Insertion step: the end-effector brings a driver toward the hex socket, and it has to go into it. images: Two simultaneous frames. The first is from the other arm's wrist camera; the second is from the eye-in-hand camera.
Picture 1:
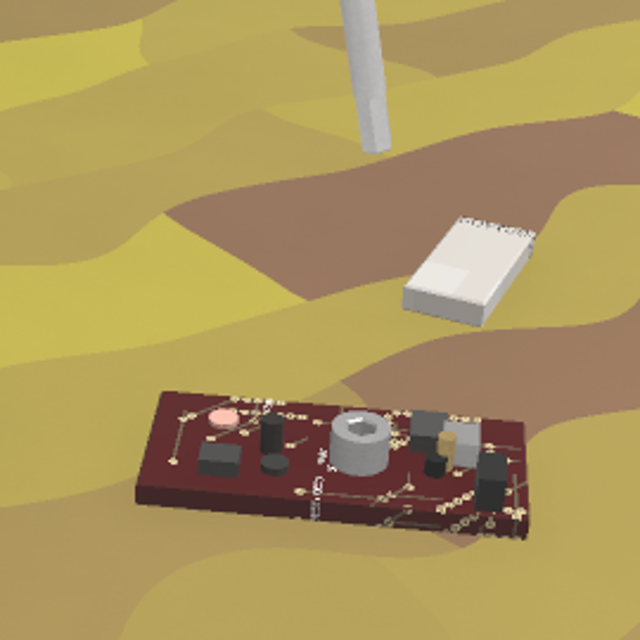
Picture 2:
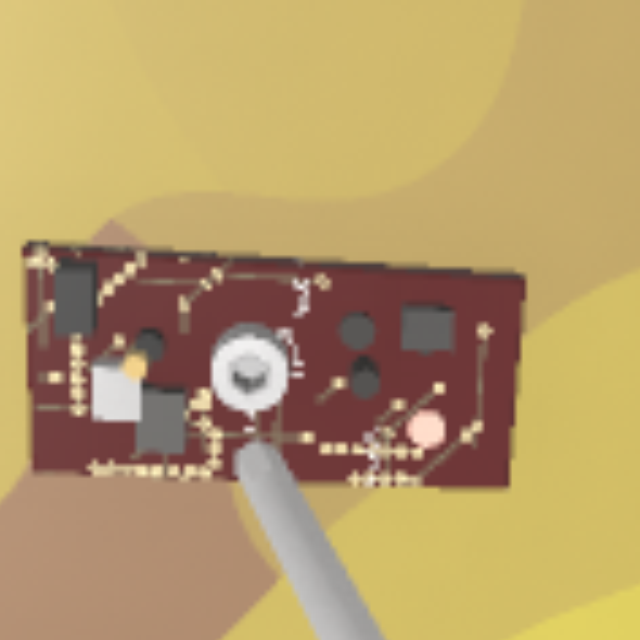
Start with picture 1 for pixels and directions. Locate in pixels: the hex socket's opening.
(361, 426)

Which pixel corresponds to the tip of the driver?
(377, 148)

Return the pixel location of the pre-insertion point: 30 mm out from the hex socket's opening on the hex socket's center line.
(374, 292)

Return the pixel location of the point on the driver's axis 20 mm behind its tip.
(362, 36)

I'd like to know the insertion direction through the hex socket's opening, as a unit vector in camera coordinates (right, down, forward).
[-0.04, 0.80, 0.59]

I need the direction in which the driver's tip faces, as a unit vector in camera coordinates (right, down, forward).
[0.17, 0.82, 0.55]

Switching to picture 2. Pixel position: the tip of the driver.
(256, 460)

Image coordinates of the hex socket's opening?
(249, 374)

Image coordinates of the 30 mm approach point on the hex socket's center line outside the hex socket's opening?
(245, 440)

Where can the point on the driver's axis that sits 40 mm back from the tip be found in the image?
(335, 609)

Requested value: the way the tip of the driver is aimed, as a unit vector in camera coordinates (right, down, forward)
[-0.38, -0.44, 0.81]

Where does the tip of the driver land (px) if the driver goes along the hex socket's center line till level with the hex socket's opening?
(263, 316)

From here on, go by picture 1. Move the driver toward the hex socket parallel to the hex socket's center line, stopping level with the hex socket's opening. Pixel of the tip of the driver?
(349, 450)

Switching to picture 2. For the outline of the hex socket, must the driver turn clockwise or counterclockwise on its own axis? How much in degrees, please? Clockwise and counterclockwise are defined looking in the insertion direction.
Can't tell exactly from this view: somewhere between 15° clockwise and 21° counterclockwise. A closer look or another angle would help.

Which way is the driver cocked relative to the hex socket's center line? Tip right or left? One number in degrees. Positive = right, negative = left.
-13

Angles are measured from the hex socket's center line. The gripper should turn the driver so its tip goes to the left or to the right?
So the tip goes to the right.

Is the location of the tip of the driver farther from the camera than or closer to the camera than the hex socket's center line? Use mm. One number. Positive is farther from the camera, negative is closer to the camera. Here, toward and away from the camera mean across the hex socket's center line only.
-9.4

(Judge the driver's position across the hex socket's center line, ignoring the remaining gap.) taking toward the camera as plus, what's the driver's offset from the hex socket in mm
+9.4 mm

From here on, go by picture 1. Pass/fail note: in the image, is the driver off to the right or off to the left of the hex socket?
Off to the left
